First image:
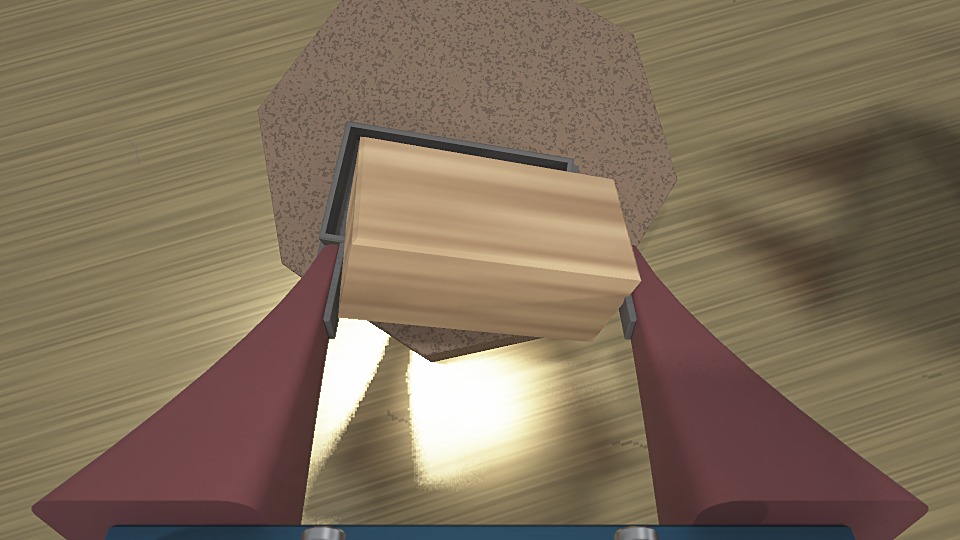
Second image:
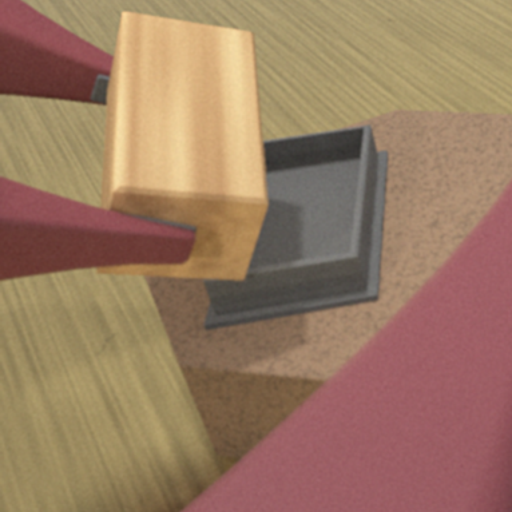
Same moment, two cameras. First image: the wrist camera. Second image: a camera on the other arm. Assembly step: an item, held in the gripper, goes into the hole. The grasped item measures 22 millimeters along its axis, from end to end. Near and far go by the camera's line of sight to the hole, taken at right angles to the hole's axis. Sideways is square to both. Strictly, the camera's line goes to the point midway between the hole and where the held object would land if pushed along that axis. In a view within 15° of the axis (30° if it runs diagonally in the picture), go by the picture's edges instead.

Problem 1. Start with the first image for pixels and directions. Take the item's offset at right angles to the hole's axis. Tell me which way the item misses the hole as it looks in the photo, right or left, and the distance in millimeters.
Right, 5 millimeters

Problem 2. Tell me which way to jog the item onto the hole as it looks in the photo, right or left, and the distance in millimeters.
Left, 5 millimeters

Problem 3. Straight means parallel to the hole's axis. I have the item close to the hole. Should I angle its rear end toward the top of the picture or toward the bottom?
Bottom

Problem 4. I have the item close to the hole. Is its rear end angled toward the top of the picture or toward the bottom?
Top

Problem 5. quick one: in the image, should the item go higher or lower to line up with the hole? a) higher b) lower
a

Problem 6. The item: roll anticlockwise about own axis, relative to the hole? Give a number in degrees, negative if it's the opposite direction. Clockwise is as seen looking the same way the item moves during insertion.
10

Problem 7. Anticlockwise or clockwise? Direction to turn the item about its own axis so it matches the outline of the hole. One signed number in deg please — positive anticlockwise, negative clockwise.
-10

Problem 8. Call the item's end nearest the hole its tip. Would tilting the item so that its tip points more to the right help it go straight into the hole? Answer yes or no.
yes

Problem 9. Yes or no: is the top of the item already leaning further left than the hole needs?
no
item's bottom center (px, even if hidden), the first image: (467, 280)
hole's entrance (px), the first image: (448, 197)
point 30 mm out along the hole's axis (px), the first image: (439, 141)
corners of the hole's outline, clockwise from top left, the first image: (350, 126), (568, 162), (550, 272), (325, 233)
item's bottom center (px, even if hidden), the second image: (171, 183)
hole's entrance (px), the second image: (295, 193)
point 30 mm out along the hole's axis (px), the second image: (256, 65)
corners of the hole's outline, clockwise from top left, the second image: (249, 144), (364, 127), (350, 251), (211, 274)
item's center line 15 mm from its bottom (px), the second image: (185, 128)
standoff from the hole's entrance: 11 mm
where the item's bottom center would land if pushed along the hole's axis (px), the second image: (189, 231)
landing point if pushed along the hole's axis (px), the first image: (468, 290)
